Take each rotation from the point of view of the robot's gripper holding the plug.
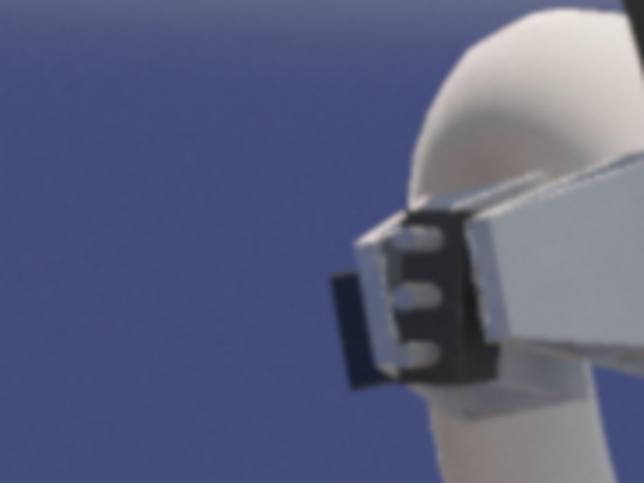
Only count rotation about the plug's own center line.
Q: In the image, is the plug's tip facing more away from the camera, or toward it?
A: Toward
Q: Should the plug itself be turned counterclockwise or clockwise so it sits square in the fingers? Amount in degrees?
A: Clockwise, 12.8 deg
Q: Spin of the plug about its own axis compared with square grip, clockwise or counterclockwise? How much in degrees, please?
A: Counterclockwise, 12.8 deg
